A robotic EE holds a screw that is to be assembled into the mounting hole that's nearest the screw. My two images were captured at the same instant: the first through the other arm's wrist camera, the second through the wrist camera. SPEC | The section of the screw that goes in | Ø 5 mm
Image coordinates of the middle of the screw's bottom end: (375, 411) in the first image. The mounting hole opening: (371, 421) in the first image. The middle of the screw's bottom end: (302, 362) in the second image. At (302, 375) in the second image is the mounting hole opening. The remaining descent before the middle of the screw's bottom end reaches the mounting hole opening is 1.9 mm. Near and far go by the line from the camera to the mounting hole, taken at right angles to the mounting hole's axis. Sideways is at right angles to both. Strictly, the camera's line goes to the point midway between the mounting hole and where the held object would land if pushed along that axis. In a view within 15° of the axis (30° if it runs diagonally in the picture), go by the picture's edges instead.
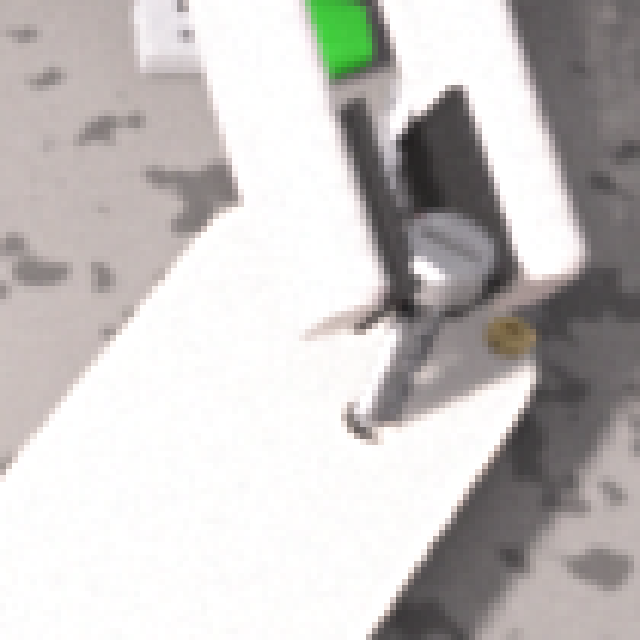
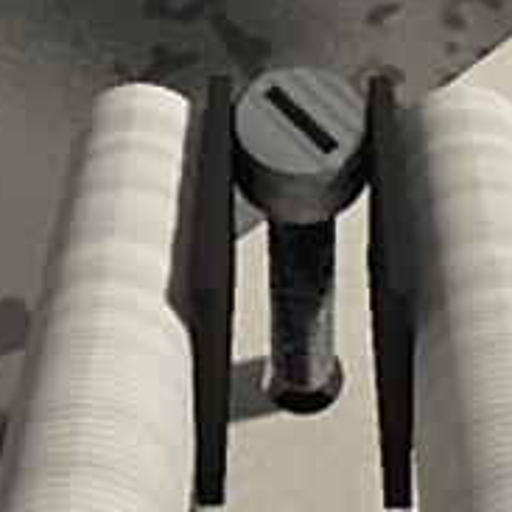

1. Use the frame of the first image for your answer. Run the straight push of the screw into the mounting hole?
Yes. It's lined up and straight, so slide it straight in.

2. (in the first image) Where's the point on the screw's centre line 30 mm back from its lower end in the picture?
(450, 246)

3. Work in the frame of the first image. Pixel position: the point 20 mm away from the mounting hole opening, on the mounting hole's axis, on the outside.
(418, 316)

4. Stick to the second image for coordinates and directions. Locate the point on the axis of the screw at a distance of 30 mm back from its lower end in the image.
(300, 122)

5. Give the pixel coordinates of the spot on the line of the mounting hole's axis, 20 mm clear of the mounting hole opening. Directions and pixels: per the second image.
(301, 227)

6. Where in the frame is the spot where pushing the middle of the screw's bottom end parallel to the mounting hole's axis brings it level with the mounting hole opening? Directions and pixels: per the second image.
(302, 375)

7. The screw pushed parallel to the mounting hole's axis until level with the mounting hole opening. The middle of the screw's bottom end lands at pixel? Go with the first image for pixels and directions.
(371, 421)
